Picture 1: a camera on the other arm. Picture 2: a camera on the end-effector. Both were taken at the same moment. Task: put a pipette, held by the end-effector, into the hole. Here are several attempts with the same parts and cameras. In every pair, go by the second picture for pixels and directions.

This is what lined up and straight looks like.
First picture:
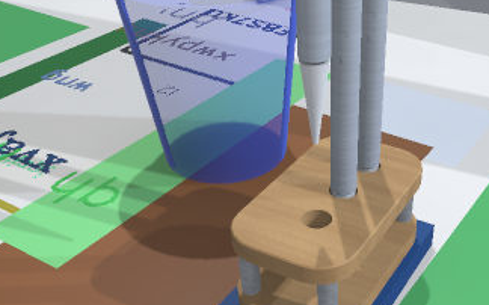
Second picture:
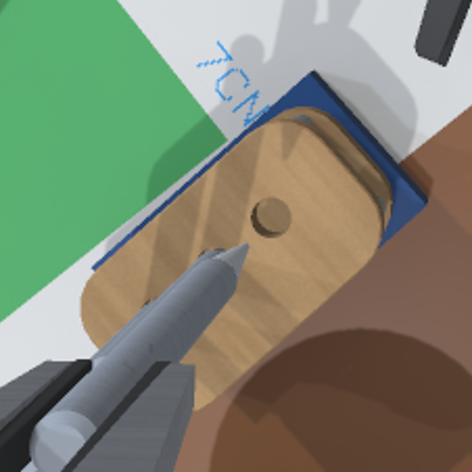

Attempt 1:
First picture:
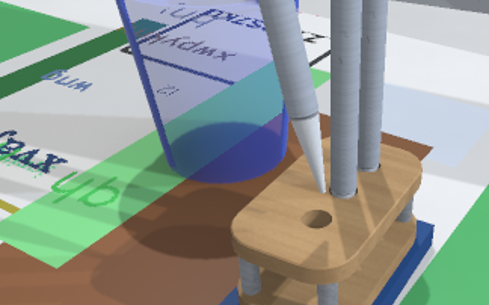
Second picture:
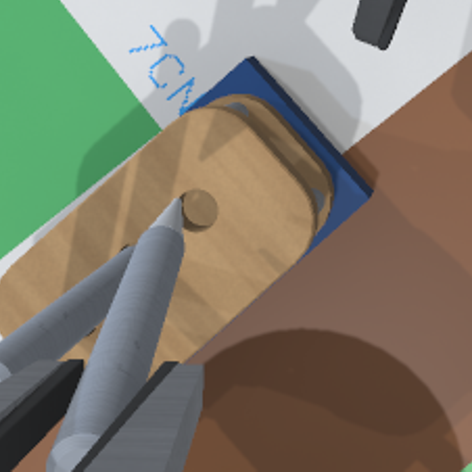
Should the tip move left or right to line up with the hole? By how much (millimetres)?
0 mm
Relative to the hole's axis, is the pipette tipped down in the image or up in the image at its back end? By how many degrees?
7° down
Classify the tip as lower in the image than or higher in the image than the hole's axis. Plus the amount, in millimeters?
4 mm higher
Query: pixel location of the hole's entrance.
[196, 210]
